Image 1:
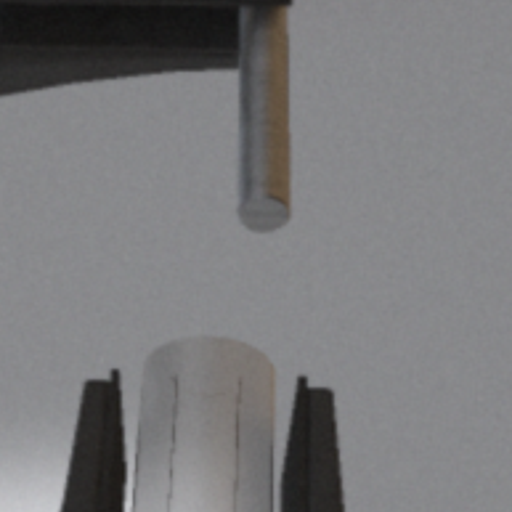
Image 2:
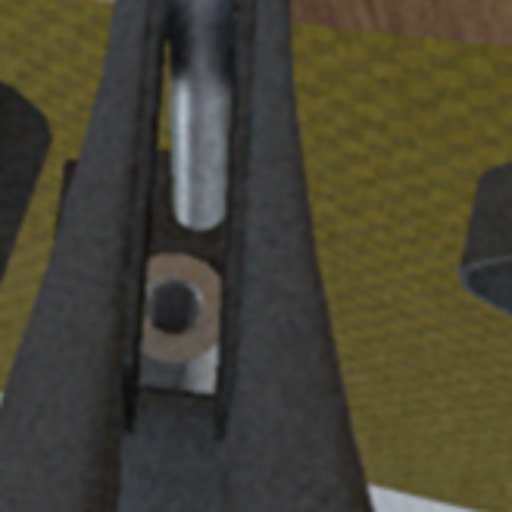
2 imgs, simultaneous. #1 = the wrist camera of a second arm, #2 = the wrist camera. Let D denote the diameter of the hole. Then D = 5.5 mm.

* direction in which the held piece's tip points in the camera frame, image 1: [-0.07, 0.86, -0.50]
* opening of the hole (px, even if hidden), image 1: (208, 374)
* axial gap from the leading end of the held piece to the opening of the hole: 16.6 mm
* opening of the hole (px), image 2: (173, 306)
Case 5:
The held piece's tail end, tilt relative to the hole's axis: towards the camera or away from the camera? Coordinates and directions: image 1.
away
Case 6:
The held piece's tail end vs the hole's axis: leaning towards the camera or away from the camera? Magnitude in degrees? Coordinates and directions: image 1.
3 deg away
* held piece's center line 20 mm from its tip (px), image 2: (200, 111)
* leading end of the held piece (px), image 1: (263, 216)
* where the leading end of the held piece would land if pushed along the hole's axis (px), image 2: (190, 267)
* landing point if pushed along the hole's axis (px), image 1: (260, 367)
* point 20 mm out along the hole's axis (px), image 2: (182, 234)
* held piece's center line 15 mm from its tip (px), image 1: (263, 102)
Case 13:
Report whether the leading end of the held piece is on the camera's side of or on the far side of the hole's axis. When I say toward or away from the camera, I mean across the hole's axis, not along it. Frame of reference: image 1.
camera's side
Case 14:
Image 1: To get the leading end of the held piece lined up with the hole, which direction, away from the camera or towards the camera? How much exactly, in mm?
1.3 mm away
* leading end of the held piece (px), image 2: (199, 205)
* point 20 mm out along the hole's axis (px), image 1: (216, 196)
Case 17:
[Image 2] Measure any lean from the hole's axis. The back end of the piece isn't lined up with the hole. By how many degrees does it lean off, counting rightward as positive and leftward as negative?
-3°
